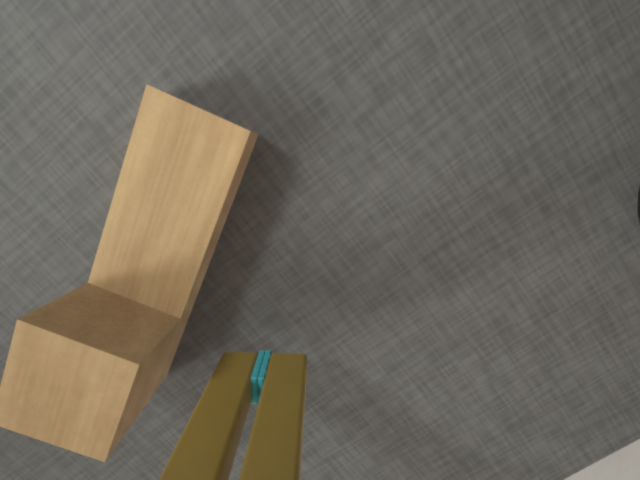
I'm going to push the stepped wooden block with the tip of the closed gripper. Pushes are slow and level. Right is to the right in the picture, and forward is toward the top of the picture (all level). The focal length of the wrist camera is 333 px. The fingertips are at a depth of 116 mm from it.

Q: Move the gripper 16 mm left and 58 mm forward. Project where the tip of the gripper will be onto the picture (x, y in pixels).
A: [206, 193]

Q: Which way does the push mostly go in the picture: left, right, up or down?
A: up

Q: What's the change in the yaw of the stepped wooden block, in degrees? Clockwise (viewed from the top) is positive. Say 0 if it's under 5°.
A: -20

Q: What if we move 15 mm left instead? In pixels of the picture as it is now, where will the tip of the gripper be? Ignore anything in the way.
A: [221, 361]

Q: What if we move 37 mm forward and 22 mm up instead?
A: [247, 283]

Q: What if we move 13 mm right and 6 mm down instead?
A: [305, 351]

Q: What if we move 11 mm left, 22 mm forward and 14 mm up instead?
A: [218, 322]
